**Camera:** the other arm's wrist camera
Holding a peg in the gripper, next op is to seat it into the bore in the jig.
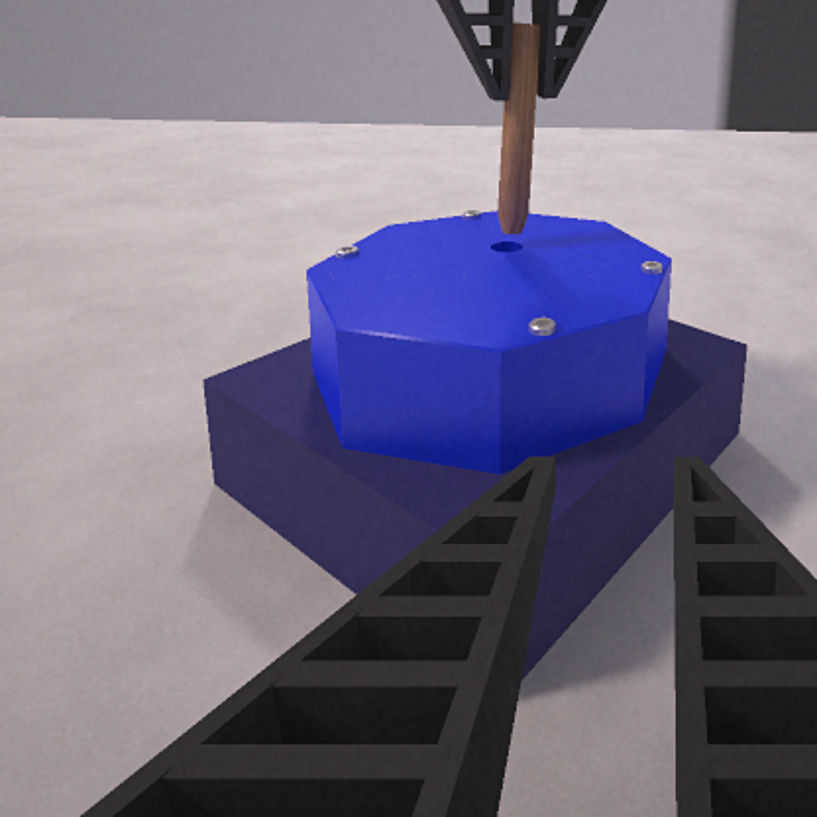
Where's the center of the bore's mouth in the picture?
[506, 246]

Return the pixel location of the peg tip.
[512, 231]

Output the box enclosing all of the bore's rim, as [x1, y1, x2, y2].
[490, 241, 522, 252]

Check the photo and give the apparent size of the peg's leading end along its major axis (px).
20 px

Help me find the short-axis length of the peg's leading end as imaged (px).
5 px

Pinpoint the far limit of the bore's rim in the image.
[507, 241]

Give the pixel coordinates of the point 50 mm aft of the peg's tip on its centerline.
[521, 72]

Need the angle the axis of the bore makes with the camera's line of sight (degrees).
70°

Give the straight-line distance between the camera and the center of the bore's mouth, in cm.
22.2 cm

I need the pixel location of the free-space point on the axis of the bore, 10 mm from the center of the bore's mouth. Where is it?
[507, 216]

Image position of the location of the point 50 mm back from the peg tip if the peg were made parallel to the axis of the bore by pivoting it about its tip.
[513, 73]

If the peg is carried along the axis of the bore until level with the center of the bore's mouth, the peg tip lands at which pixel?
[511, 246]

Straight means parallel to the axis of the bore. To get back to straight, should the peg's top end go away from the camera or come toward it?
Toward

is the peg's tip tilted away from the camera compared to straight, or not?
no

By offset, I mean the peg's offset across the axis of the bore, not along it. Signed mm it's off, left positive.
-2 mm

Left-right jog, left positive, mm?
2 mm

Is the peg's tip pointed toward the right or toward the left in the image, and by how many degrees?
Toward the left, 3°
